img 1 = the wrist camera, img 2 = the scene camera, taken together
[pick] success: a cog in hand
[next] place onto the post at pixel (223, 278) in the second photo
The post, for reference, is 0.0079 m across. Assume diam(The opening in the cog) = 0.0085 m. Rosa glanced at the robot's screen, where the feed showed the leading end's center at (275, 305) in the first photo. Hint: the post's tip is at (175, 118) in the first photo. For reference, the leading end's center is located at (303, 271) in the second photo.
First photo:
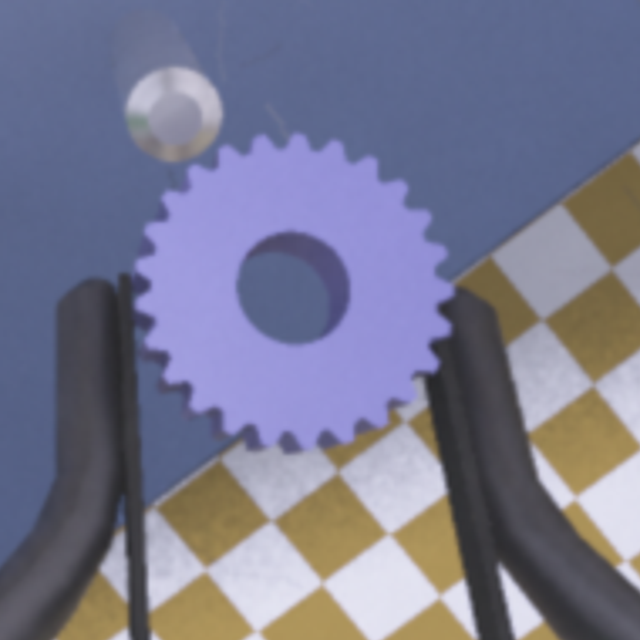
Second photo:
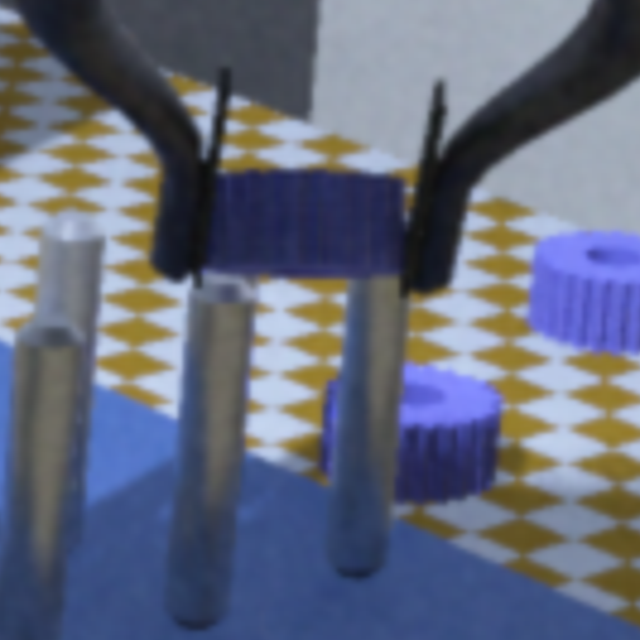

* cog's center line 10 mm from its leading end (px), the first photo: (292, 288)
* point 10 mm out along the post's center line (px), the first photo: (185, 142)
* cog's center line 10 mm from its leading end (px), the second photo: (305, 184)
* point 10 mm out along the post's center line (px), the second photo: (229, 196)
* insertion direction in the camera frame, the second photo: [-0.09, 0.98, 0.17]
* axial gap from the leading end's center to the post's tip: 6.0 mm
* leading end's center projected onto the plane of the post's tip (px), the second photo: (298, 321)
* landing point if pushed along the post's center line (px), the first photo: (266, 284)
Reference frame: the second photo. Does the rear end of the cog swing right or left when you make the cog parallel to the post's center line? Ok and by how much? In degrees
right, 3°
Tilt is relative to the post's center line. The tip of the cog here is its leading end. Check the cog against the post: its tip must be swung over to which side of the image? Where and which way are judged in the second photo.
Left
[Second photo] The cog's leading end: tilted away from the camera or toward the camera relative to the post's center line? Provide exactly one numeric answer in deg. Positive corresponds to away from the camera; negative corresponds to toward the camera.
-23
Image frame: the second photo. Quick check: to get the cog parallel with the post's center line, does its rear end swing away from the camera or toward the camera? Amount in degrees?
toward, 23°
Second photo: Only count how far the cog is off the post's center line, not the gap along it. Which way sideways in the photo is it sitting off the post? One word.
right
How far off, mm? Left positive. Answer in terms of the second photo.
-9.1 mm
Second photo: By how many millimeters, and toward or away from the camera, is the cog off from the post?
13.1 mm toward the camera.
